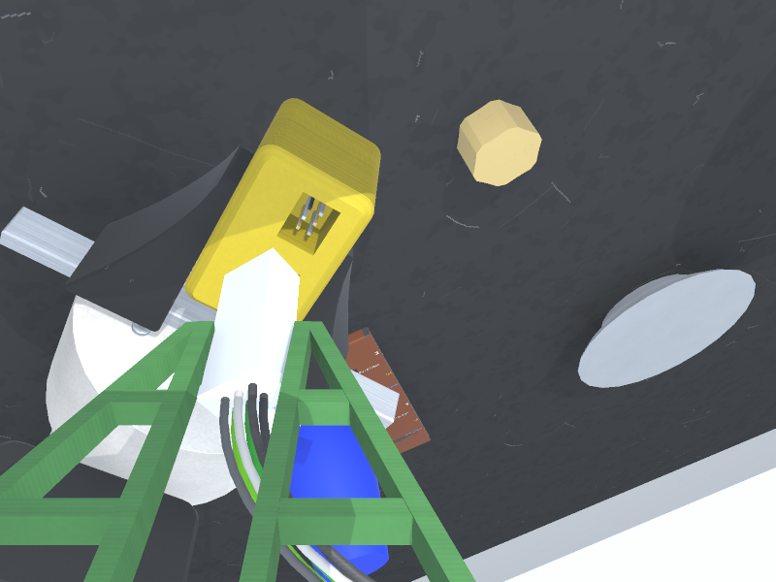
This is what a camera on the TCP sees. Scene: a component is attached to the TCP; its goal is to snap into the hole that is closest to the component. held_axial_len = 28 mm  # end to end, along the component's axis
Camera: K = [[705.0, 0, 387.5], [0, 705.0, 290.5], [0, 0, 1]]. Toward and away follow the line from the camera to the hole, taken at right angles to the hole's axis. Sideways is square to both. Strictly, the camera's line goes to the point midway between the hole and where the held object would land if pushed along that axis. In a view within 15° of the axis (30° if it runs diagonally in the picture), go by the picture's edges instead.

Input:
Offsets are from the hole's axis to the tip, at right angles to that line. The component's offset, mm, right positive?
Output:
-5 mm
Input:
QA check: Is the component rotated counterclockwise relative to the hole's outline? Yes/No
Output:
No
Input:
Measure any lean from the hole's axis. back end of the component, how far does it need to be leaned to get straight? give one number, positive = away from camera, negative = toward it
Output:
-5.4°
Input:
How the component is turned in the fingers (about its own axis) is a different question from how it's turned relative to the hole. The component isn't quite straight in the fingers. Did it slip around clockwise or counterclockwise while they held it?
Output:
It slipped around counterclockwise, 31.9 degrees.
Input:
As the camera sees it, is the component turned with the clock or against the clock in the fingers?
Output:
against
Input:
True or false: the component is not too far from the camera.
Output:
False
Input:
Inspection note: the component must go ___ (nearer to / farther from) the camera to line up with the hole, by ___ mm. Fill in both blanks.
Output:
Nearer to, 2 mm
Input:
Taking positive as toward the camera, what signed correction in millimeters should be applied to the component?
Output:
+2 mm
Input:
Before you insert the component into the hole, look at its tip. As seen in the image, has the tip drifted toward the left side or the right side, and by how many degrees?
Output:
The left side, 7.0 degrees
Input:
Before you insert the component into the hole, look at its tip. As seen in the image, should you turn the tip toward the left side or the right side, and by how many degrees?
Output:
The right side, 7.0 degrees
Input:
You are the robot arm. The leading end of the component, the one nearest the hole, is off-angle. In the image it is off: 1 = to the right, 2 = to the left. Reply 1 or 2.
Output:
2
